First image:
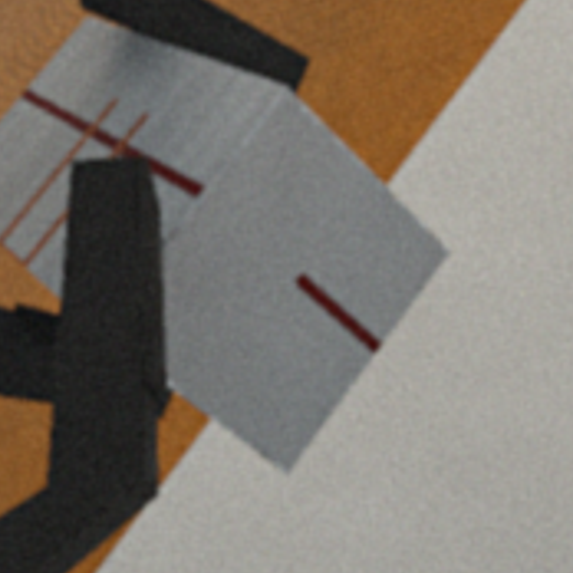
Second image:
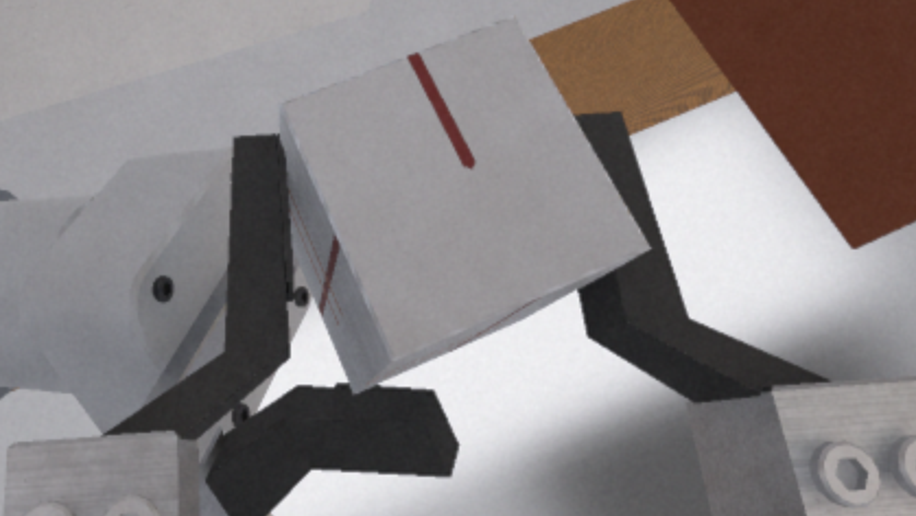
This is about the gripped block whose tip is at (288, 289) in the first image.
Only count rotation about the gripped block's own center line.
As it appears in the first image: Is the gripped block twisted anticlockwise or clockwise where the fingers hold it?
Clockwise

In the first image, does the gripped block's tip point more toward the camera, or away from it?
Toward

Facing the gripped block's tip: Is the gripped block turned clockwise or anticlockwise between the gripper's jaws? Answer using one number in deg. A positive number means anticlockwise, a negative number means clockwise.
-18

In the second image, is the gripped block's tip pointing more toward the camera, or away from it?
Away
